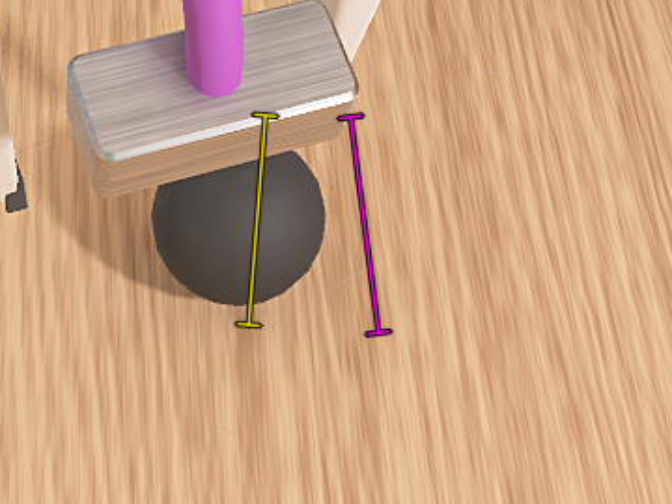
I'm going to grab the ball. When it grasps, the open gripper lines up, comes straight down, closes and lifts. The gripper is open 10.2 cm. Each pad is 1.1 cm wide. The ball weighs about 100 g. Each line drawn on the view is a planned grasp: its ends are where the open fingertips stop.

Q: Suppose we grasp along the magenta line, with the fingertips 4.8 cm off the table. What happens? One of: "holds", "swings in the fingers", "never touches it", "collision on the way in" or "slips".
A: never touches it
